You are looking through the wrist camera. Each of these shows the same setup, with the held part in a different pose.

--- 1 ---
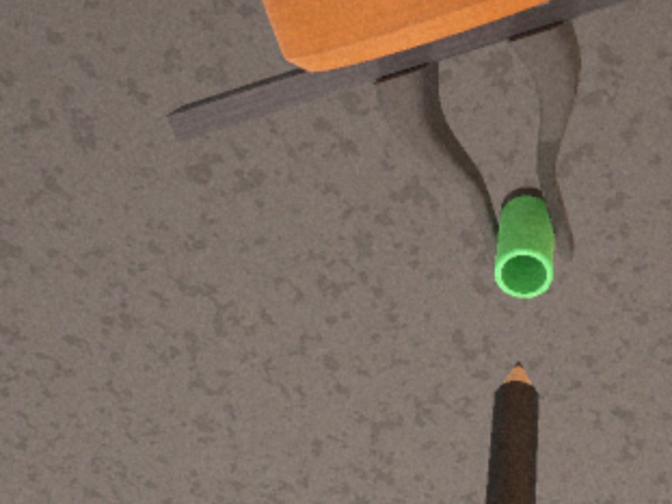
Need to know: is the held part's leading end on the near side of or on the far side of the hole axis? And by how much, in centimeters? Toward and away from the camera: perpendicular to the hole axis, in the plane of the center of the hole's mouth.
0.00 cm

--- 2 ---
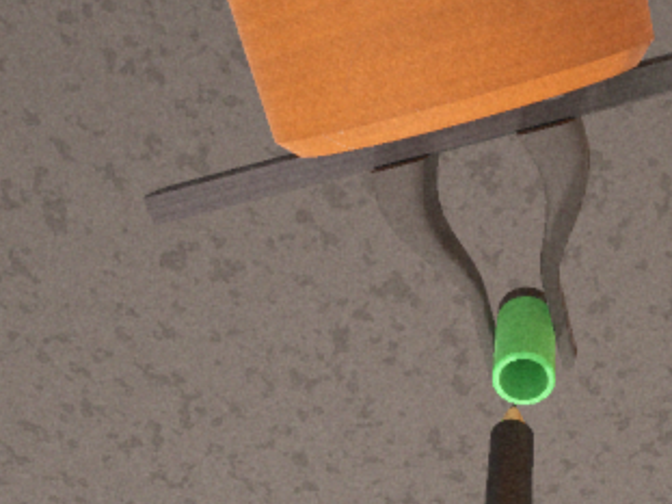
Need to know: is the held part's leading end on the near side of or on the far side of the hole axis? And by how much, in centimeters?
far side, 0.50 cm
